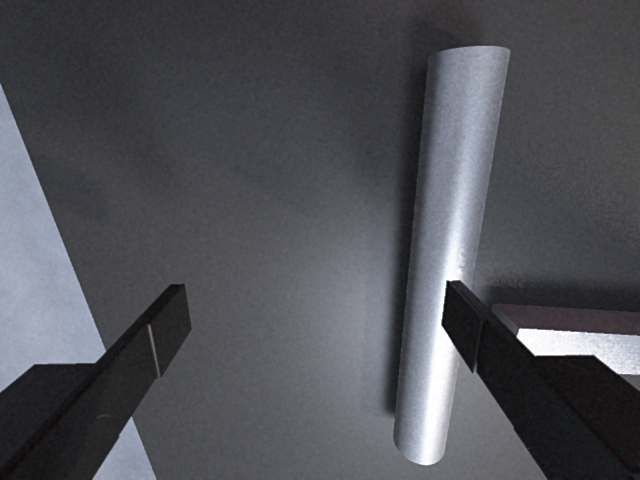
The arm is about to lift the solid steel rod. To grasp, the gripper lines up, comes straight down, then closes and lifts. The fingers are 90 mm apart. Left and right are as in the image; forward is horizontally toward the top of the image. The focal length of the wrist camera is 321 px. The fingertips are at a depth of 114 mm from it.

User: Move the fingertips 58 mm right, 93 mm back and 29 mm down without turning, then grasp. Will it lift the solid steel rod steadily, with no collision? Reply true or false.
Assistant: false
